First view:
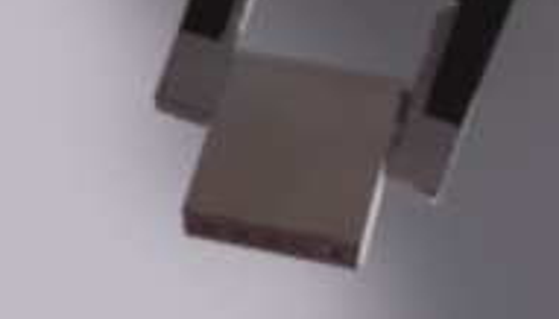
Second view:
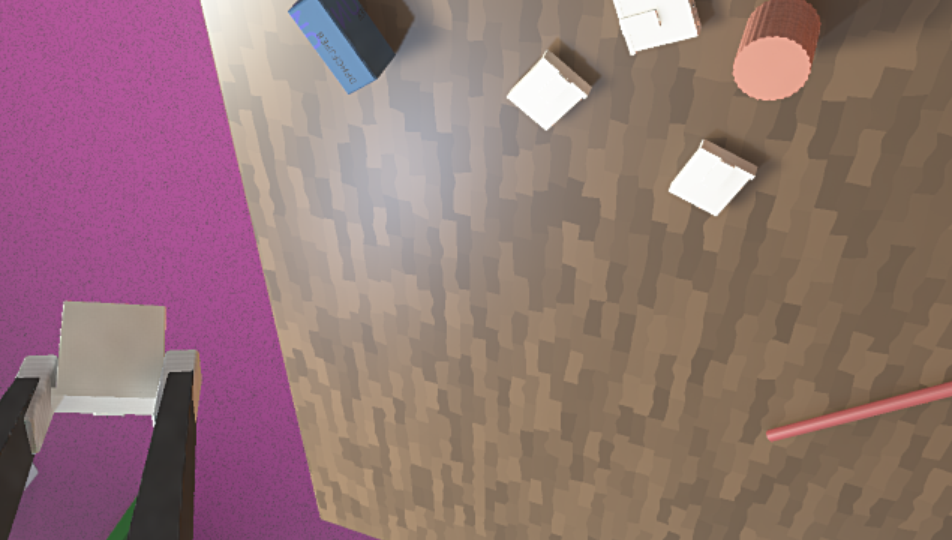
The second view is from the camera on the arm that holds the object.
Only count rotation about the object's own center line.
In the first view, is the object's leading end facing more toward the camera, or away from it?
Toward
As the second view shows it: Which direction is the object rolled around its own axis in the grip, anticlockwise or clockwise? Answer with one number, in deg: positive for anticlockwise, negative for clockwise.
-12
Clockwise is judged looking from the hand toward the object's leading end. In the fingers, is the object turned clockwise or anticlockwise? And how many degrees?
12° clockwise
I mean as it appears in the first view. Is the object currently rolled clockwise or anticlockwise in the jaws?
Anticlockwise
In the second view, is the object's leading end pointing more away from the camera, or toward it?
Away
